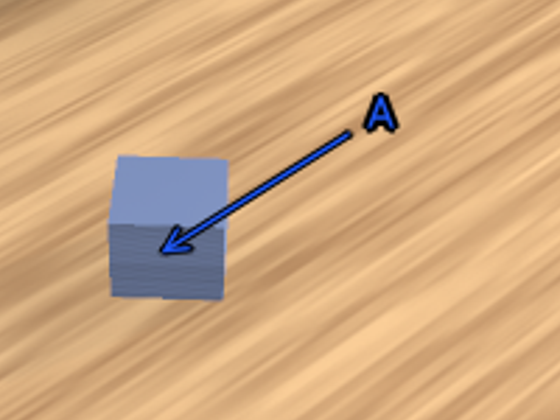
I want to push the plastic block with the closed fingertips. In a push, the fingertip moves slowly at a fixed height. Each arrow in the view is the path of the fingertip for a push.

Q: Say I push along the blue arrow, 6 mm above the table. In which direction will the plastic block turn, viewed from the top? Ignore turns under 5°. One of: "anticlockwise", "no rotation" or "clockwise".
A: clockwise
